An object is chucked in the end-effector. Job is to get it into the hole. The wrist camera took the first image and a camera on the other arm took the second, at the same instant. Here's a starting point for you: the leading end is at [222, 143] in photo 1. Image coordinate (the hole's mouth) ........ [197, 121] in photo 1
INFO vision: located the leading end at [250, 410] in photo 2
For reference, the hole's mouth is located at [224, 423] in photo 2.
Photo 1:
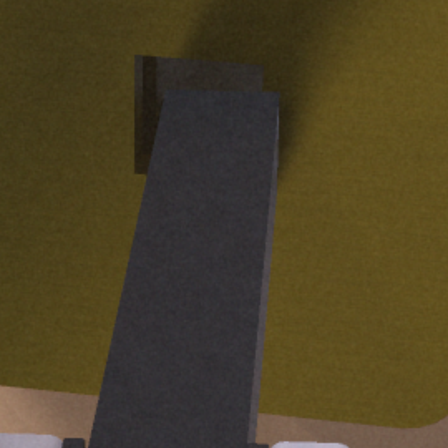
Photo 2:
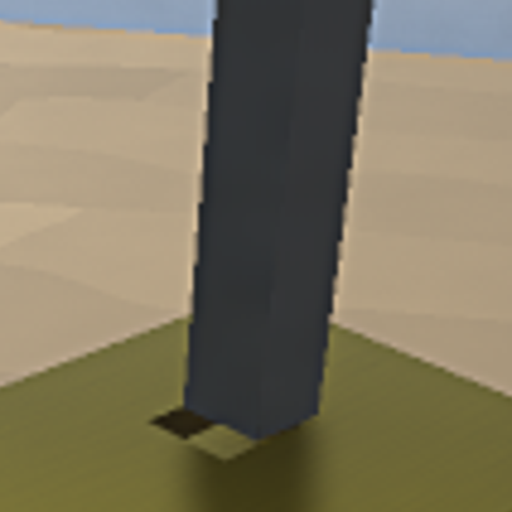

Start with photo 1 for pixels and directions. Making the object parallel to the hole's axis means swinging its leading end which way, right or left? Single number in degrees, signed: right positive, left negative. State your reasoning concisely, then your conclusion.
Leading end at [222, 143]
50 mm back along its center line: [194, 334]
If it were straight, that would be at [170, 322]
The difference has a component of 26.8 px right
At about 8.15 px/mm, that's 26.8 / 8.15 = 3.3 mm
Its back end leans asin(3.3 / 50) = 4° that way, so its leading end points left
=> 4

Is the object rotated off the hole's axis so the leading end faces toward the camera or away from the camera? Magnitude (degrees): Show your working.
If it were straight, the object would be seen about 26° from end-on
It's seen about 27° from end-on
Its back end leans 27 - 26 = 1° away from the camera, so its leading end points toward the camera
=> 1° toward

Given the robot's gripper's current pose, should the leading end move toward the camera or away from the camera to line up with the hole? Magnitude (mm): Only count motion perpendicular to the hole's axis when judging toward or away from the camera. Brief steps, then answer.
Photo 1: leading end at [222, 143], hole at [197, 121]
Photo 2: leading end at [250, 410], hole at [224, 423]
Let g be the gap along the axis, d the offset away from photo 1's camera, and s the offset to the right in photo 1
s ≈ 4.5 mm
In photo 1 it looks 1.8 mm out along the axis: 0.44 g + 0.9 d - 0.02 s = 1.8
In photo 2 it looks 2.2 mm out along the axis: 0.89 g - 0.39 d + 0.24 s = 2.2
Solving: g = 1.8 mm, d = 1.2 mm
=> 1.2 mm toward

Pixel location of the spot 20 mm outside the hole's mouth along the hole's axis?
[176, 183]

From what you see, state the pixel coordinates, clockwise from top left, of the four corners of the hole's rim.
[134, 54], [263, 65], [256, 184], [134, 173]

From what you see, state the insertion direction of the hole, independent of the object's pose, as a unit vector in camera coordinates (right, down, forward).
[0.15, -0.64, 0.76]

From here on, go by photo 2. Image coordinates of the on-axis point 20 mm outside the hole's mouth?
[227, 311]

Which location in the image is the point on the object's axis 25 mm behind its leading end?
[266, 268]

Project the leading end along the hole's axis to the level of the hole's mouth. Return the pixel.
[250, 420]

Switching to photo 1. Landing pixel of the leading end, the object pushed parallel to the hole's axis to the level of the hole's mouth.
[223, 138]

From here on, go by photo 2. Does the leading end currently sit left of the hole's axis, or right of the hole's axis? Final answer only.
right

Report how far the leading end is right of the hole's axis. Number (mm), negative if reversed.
4.5

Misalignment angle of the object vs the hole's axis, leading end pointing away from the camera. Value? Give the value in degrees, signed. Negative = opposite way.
-1
